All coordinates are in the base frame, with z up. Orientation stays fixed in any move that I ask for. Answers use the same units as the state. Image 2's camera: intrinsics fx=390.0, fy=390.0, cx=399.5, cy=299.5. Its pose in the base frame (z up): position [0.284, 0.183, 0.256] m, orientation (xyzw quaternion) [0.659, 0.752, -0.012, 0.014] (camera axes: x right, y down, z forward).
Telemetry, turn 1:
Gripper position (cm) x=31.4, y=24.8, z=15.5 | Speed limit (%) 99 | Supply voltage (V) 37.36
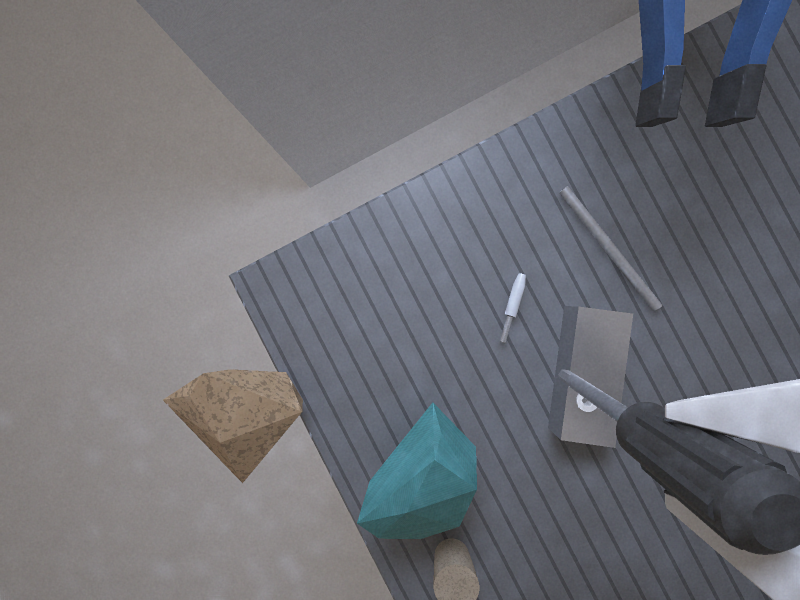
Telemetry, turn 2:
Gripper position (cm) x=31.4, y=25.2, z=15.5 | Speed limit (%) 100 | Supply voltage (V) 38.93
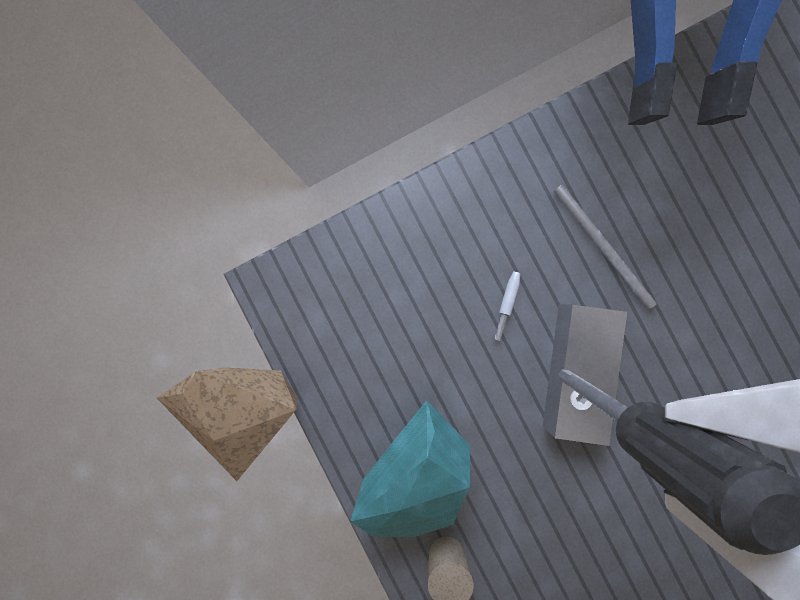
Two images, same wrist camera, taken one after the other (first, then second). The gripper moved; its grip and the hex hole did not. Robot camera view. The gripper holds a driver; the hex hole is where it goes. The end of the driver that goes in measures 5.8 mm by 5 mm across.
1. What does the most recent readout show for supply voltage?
38.93 V
